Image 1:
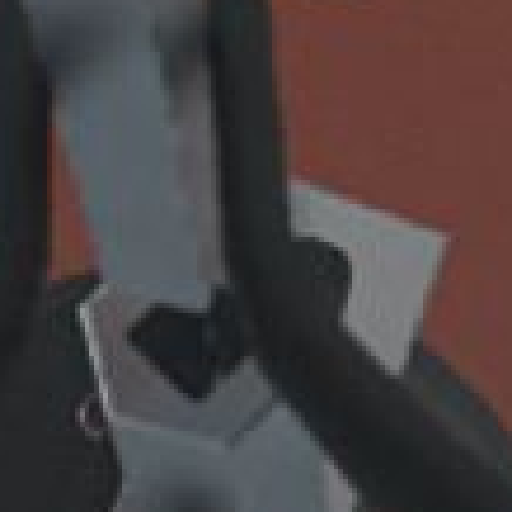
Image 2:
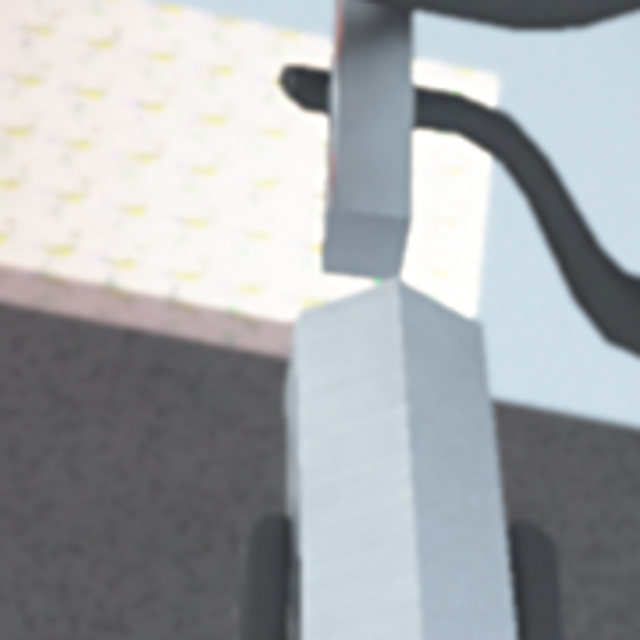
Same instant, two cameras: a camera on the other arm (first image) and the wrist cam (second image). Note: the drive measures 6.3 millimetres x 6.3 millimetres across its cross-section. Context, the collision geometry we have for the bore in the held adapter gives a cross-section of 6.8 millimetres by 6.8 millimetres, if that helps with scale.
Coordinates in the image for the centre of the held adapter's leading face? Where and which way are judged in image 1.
(196, 334)
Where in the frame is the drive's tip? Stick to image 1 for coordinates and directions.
(168, 251)
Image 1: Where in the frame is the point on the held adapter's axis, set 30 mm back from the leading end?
(225, 487)
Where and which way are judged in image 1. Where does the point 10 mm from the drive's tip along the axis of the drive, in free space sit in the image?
(179, 305)
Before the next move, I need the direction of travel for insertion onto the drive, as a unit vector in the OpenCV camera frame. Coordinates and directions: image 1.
[-0.11, -0.41, -0.90]
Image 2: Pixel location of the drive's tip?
(365, 247)
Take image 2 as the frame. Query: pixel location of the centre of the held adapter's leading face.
(383, 352)
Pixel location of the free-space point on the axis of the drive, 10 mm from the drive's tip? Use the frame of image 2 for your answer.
(362, 337)
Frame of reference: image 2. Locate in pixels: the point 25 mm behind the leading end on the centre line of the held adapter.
(399, 626)
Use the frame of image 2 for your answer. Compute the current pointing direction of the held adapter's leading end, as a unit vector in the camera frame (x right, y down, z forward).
[-0.04, -0.79, 0.61]
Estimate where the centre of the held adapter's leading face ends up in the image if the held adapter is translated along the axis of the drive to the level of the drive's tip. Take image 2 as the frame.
(385, 266)
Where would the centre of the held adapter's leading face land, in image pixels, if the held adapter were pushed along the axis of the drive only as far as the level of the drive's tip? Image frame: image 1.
(186, 283)
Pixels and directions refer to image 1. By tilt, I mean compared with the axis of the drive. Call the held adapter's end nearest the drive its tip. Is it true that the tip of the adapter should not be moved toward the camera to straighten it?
No
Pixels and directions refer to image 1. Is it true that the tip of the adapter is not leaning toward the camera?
Yes
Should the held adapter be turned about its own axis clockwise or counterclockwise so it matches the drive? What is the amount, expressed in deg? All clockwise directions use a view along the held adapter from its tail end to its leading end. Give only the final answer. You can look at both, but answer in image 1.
Clockwise, 31 degrees
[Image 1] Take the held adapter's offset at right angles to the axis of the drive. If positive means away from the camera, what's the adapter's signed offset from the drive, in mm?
-2.2 mm
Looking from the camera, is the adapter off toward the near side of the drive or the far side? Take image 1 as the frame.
Near side
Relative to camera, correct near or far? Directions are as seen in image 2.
Near
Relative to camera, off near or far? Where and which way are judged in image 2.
Far
